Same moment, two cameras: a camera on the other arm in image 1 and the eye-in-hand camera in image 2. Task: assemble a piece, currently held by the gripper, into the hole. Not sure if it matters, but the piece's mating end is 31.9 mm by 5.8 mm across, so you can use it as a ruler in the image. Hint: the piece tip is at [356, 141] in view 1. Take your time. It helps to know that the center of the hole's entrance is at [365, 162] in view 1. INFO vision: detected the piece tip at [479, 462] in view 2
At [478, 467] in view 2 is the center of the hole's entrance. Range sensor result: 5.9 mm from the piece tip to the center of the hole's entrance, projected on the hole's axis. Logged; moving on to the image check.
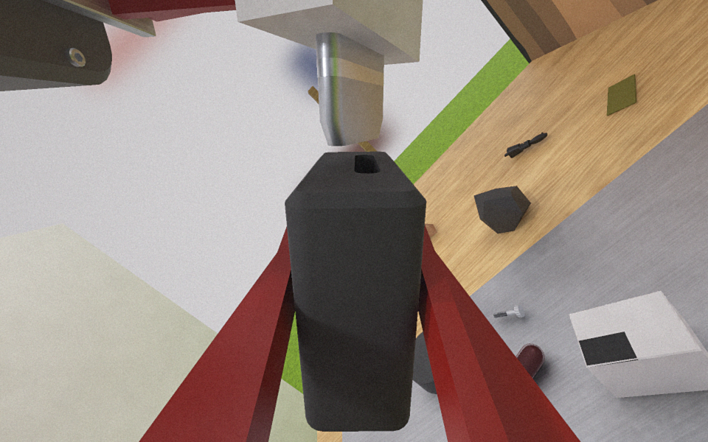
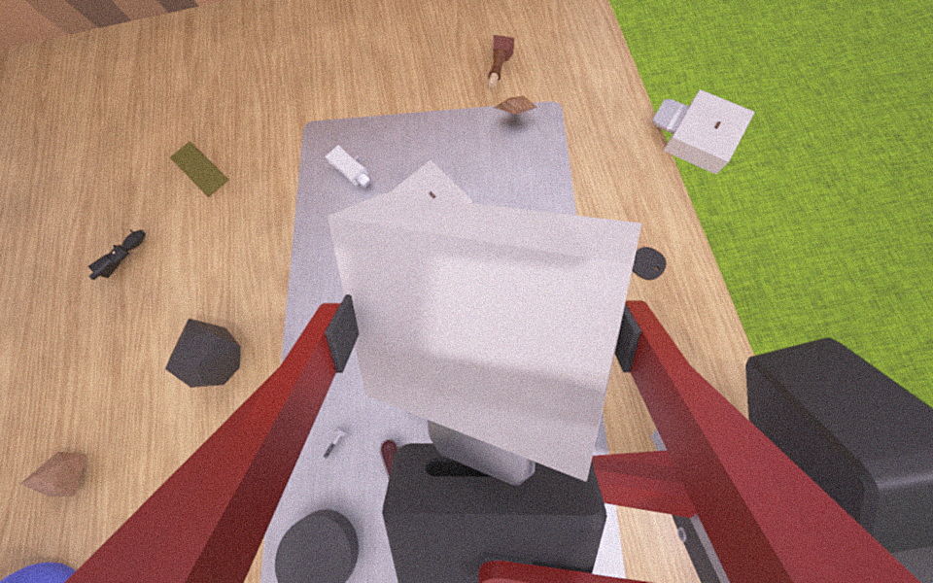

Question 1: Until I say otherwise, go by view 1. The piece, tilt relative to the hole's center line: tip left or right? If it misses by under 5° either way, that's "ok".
ok
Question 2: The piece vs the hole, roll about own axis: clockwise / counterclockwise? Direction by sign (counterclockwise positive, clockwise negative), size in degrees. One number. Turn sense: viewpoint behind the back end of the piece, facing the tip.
-25
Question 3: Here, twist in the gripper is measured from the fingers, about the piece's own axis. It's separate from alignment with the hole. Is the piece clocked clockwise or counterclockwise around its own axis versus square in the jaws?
clockwise
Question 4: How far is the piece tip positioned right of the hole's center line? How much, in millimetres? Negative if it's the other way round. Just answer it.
-2.6
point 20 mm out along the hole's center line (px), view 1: [365, 84]
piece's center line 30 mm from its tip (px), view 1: [354, 12]
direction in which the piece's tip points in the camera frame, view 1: [0.01, 0.94, 0.34]
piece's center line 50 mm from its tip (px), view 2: [477, 316]
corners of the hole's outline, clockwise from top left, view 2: [427, 457], [530, 458], [533, 477], [425, 476]
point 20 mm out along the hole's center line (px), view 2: [478, 420]
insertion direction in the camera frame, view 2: [0.03, 0.88, 0.48]
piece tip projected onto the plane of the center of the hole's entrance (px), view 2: [479, 475]
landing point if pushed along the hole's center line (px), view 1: [356, 162]
